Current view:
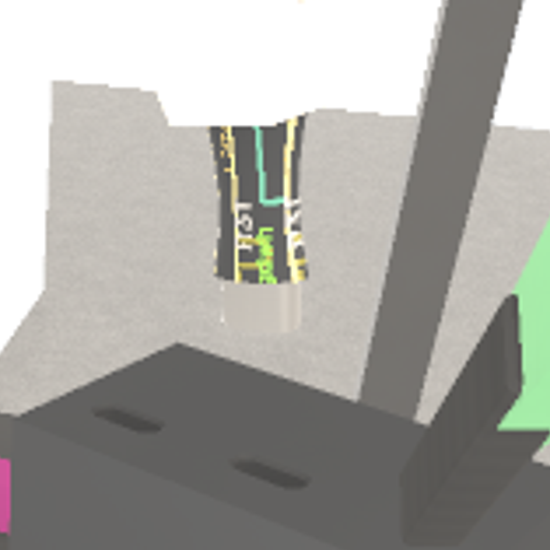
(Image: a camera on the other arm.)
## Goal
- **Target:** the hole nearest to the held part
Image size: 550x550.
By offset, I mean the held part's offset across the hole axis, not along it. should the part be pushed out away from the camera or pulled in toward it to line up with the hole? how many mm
pushed out away from the camera, 3.4 mm
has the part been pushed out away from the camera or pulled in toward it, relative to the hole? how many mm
pulled in toward the camera, 3.4 mm
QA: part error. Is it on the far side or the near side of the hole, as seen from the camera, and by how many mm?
Near side, 3.4 mm
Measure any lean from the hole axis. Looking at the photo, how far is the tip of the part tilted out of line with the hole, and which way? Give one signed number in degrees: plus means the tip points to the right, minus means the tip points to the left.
11°
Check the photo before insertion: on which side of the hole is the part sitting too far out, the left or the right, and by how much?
The left, 4.2 mm
